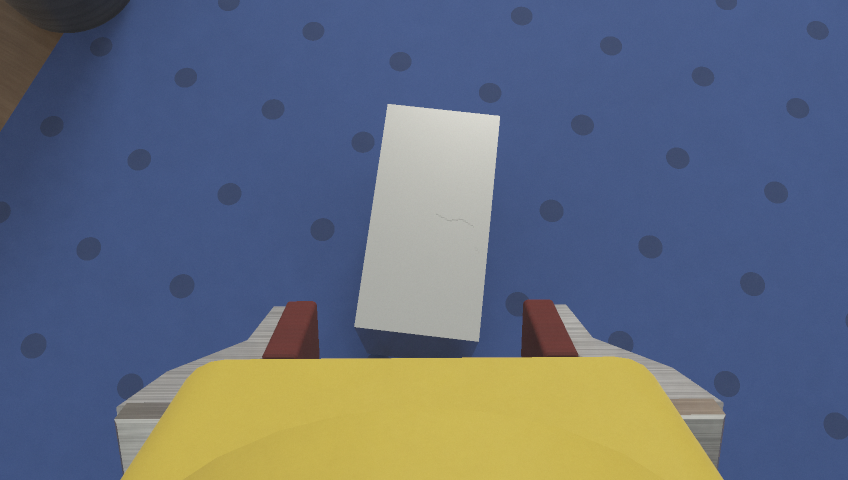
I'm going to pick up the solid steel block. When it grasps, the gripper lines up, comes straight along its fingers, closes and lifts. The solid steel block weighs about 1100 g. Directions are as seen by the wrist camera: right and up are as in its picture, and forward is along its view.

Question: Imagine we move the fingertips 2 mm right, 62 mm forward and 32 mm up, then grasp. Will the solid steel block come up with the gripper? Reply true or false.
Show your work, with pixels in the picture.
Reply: Open fingertips: [353, 209] and [501, 208]
Their height above the table: 36 mm
Way in: clear.
The fingers overlap it by 23 mm from their tips.
Width at the pads: 39 mm
Once gripped, the pads press on it about 5° from head-on.
Weight: about 1100 g
Center of mass: [429, 241]
The pads can hold that.
Answer: true

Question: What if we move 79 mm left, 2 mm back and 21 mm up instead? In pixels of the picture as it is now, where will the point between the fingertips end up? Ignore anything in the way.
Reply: [85, 243]

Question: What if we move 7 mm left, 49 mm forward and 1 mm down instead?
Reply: [398, 312]

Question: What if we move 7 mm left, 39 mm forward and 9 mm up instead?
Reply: [397, 283]

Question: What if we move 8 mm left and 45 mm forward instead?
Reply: [395, 310]
